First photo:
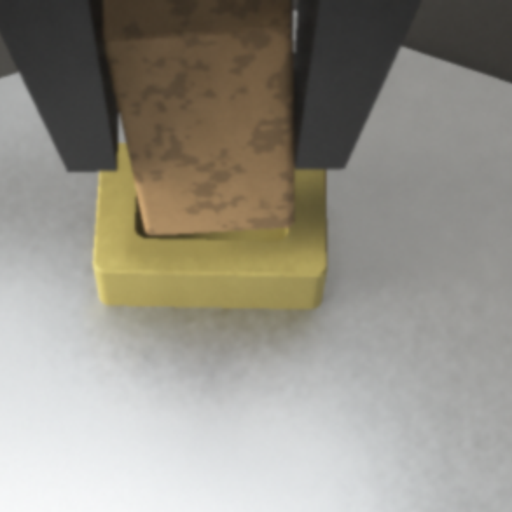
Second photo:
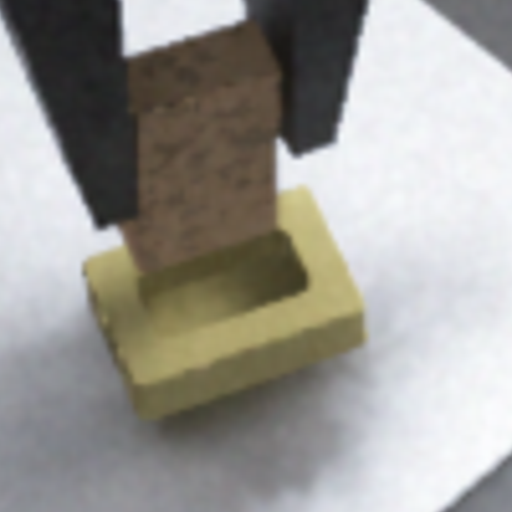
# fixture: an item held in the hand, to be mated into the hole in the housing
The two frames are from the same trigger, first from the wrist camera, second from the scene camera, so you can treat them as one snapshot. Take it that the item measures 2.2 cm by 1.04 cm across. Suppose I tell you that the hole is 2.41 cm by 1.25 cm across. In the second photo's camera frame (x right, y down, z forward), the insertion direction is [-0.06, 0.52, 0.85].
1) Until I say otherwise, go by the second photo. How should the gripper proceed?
Swing the item's top 4° to the left, pivoting on its tip. Shift the item 3 mm to the right and 5 mm toward the viewer. Then push it straight in.
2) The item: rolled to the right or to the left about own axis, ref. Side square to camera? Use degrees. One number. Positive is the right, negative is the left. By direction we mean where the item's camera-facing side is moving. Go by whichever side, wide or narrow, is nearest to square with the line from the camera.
21
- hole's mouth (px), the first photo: x=211, y=206
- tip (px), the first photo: x=219, y=203
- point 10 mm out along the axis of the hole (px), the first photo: x=211, y=165
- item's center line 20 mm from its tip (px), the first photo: x=208, y=109
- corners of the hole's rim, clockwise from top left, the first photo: x=137, y=172, x=288, y=175, x=288, y=241, x=133, y=238
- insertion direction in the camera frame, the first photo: [0.00, 0.34, 0.94]
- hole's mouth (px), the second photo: x=223, y=283
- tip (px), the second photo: x=197, y=225
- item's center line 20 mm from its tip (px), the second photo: x=196, y=144
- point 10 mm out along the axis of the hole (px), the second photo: x=218, y=245
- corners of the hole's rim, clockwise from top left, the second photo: x=130, y=276, x=284, y=224, x=315, y=289, x=159, y=343
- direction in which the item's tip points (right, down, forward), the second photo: [-0.12, 0.55, 0.83]
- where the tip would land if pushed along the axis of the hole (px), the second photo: x=201, y=256
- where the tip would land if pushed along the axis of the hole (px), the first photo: x=219, y=236
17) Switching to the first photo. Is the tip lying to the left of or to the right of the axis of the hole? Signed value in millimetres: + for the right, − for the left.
1
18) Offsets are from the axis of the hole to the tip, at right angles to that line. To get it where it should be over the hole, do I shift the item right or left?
left
